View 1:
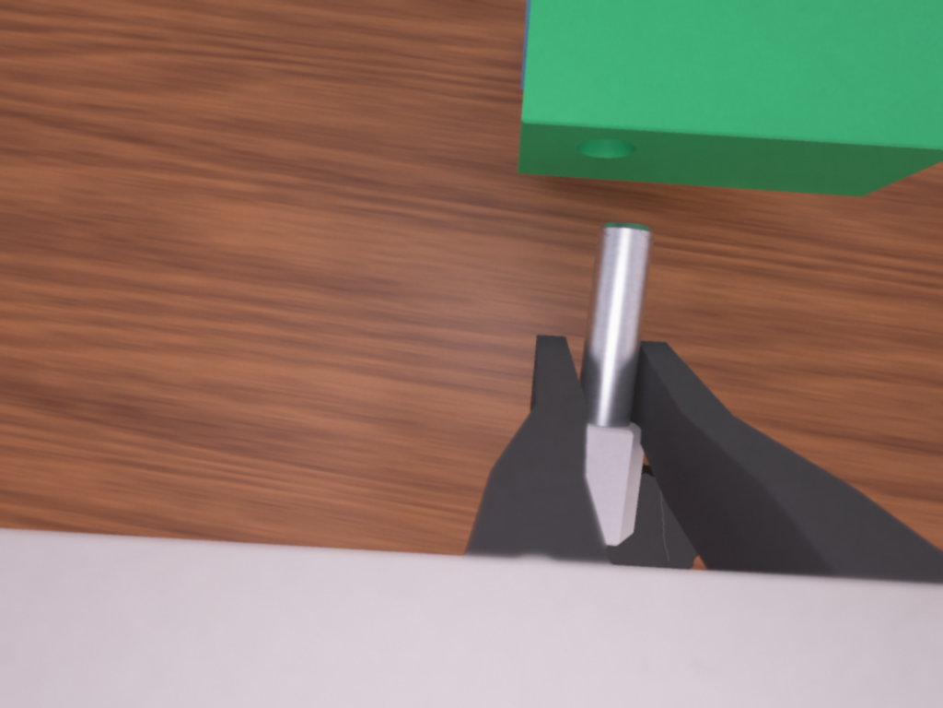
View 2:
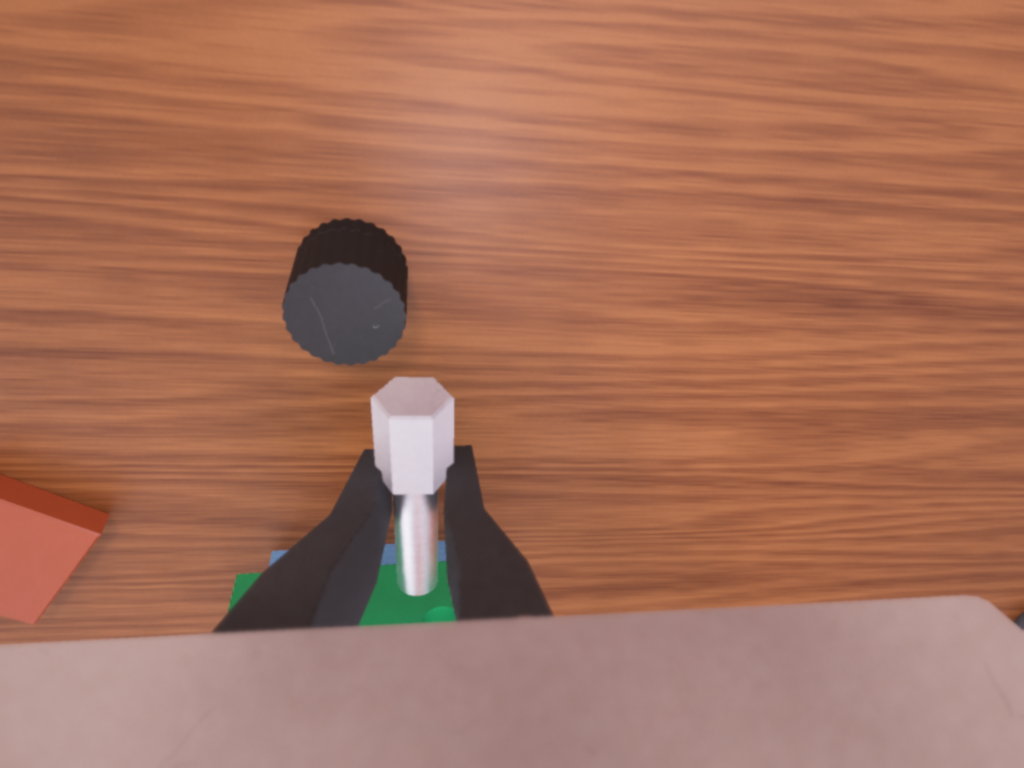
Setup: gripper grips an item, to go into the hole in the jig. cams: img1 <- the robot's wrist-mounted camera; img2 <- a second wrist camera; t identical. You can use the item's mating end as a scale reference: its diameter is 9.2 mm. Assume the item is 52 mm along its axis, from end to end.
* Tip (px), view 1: (626, 226)
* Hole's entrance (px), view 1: (606, 148)
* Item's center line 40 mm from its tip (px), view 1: (596, 461)
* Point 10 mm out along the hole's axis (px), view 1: (601, 210)
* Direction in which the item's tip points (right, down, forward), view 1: [0.11, -0.99, -0.07]
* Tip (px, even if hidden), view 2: (417, 582)
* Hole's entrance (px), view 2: (441, 623)
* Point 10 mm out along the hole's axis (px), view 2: (440, 598)
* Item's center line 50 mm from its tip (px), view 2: (412, 404)
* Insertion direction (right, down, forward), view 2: [-0.03, 0.78, 0.62]
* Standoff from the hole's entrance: 11.3 mm
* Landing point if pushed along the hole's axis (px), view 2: (420, 611)
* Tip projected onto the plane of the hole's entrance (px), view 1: (632, 158)

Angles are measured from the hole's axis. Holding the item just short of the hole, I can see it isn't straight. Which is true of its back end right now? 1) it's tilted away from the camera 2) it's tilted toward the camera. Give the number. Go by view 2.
1

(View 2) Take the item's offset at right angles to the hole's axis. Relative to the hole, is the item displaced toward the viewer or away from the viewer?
Away from the viewer

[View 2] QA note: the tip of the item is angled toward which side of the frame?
Left

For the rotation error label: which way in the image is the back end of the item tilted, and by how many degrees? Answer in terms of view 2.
Right, 2°
